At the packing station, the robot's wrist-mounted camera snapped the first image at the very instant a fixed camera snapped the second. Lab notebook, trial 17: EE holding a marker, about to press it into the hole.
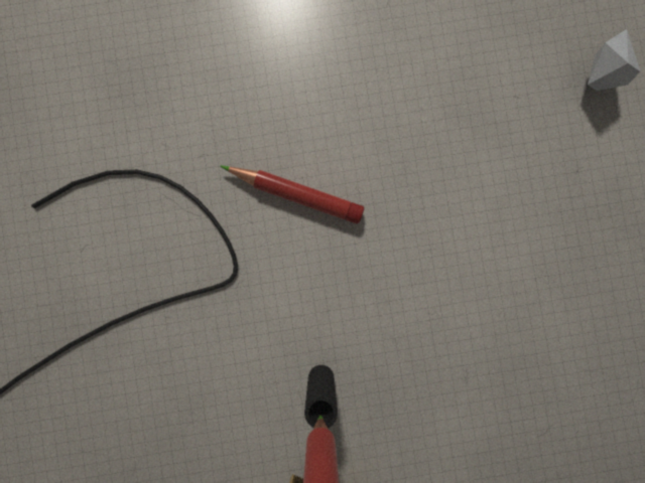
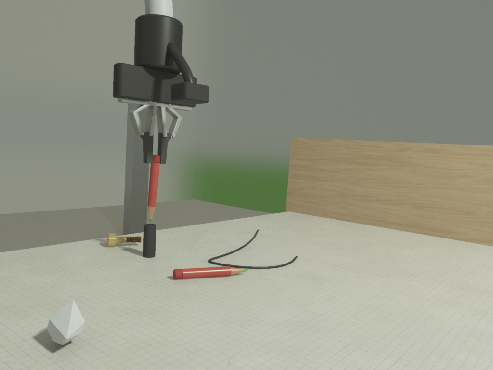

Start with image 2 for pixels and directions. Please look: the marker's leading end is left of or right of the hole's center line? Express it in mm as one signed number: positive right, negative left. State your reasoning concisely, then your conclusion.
Leading end at (150, 223), hole at (150, 224)
Gap along the axis ≈ 2.6 mm
Pushed straight in, it lands at (150, 224)
Its miss has a component of 0.1 px left
Scale that way ≈ 0.64 px/mm
Offset = 0.1 / 0.64 = 0.2 mm
Answer: -0.2
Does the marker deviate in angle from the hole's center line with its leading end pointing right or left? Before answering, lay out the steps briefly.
Leading end at (150, 223)
50 mm back along its center line: (152, 192)
If it were straight, that would be at (151, 191)
The difference has a component of 1.2 px right
At about 0.65 px/mm, that's 1.2 / 0.65 = 1.8 mm
Its back end leans asin(1.8 / 50) = 2° that way, so its leading end points left
Answer: left
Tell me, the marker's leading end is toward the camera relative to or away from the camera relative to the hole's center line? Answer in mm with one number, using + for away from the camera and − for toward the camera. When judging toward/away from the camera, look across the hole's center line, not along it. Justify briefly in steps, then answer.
Image 2: leading end at (150, 223), hole at (150, 224)
Image 1: leading end at (320, 417), hole at (321, 413)
Let g be the gap along the axis, d the offset away from image 2's camera, and s the offset to the right in image 2
s ≈ -0.1 mm
In image 2 it looks 2.7 mm out along the axis: 0.98 g + 0.19 d = 2.7
In image 1 it looks 1.9 mm out along the axis: 0.45 g + 0.78 d - 0.44 s = 1.9
Solving: g = 2.6 mm, d = 0.9 mm
Answer: 0.9
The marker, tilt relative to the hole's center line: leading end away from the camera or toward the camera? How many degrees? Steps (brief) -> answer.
If it were straight, the marker would be seen about 79° from end-on
It's seen about 75° from end-on
Its back end leans 79 - 75 = 4° toward the camera, so its leading end points away from the camera
Answer: away, 4°
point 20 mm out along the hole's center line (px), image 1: (321, 433)
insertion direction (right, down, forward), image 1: [0.00, 0.03, 1.00]
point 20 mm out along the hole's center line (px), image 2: (150, 212)
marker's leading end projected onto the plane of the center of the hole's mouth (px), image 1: (320, 414)
